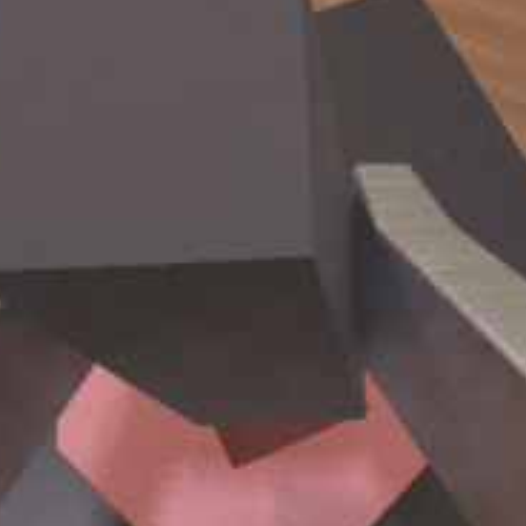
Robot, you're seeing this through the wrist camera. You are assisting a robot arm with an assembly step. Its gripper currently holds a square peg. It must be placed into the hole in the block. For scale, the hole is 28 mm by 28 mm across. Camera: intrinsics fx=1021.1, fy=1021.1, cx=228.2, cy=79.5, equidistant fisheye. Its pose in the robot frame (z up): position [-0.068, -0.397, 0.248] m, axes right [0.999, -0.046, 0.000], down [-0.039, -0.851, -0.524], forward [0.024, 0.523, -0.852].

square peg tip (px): (279, 341)
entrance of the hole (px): (271, 374)
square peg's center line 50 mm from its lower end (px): (229, 259)
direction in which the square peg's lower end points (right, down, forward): [0.17, 0.44, 0.88]
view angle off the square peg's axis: 13.4°
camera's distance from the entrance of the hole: 19.6 cm
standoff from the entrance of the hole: 25 mm
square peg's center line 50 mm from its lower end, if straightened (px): (298, 221)
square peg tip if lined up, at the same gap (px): (277, 336)
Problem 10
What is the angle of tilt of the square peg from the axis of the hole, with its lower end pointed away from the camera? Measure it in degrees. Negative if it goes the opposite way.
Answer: 6.8
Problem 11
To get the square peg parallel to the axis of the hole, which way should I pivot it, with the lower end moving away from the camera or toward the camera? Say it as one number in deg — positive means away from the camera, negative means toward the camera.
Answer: -6.8
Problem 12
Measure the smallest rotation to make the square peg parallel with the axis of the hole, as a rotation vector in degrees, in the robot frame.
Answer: [-5, 10, 0]
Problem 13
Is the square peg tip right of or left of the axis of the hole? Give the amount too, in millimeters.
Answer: right, 1 mm
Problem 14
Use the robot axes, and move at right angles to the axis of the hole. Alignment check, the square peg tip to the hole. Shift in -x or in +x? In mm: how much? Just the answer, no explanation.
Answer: 0 mm
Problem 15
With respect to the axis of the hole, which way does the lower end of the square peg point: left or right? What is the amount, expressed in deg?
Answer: right, 8.7°
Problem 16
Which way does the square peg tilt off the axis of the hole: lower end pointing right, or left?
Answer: right
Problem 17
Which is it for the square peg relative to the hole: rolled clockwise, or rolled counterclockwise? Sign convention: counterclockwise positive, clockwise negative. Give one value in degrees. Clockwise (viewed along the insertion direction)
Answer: -23.6
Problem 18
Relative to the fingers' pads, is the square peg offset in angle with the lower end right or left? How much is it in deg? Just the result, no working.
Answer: right, 9.6°
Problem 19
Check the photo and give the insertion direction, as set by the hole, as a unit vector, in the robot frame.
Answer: [0.00, 0.00, -1.00]
